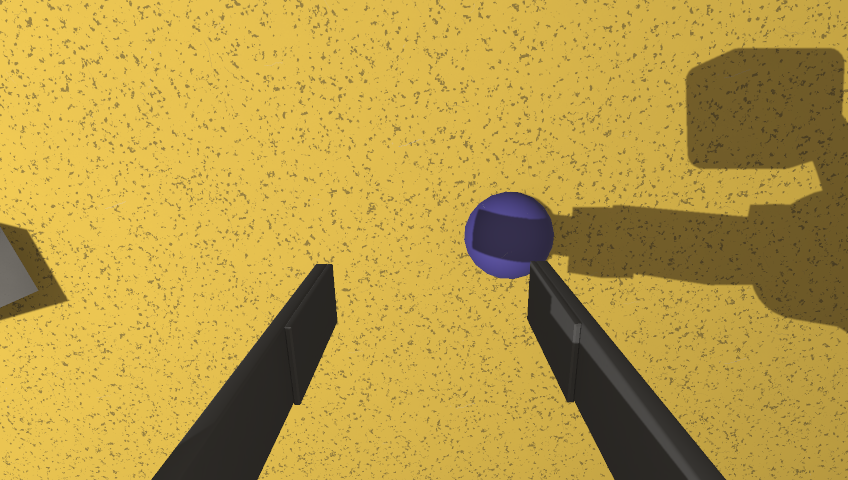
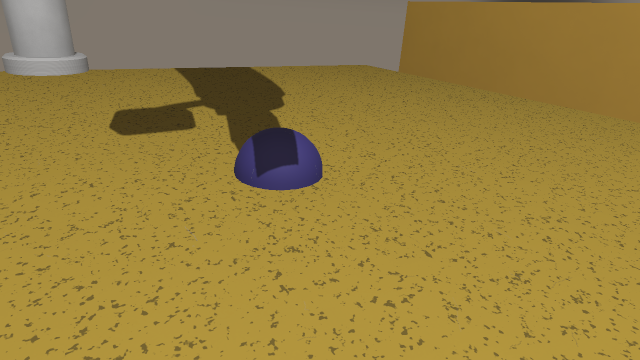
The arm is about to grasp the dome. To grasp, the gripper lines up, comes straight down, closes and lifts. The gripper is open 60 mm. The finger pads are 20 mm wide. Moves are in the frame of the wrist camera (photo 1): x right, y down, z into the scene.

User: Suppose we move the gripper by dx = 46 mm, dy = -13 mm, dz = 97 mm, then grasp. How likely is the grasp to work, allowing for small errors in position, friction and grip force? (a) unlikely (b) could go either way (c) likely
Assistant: a

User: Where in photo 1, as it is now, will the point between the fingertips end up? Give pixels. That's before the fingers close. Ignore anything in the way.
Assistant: (513, 245)

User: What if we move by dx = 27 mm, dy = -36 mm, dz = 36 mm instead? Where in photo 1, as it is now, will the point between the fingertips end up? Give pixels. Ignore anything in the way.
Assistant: (498, 190)

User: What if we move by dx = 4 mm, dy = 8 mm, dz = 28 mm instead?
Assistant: (441, 304)
